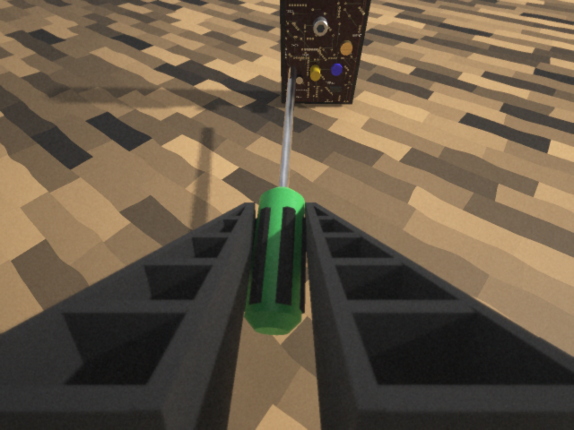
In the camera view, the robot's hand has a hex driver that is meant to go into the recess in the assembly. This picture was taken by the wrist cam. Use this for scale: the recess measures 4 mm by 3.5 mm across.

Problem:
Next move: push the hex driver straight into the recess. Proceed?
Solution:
No. Tilt the hex driver's rear end 2.3° right and 6.4° to the near side, pivoting on its leading end. Move the hex driver 13.8 mm right and 10.5 mm to the near side. Then push it straight in.
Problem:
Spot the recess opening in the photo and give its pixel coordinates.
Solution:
(320, 28)
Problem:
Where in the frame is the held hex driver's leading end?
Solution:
(292, 69)
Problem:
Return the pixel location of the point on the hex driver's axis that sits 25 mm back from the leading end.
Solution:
(290, 102)
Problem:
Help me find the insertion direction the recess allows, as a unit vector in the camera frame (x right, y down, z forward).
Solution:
[0.03, -0.77, 0.64]
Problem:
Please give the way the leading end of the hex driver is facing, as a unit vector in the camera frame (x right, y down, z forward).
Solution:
[0.06, -0.83, 0.55]
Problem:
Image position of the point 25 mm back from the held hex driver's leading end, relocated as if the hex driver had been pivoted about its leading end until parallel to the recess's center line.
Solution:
(291, 96)
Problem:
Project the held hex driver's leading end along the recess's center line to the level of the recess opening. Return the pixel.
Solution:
(293, 54)
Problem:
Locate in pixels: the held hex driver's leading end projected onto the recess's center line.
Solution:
(322, 42)
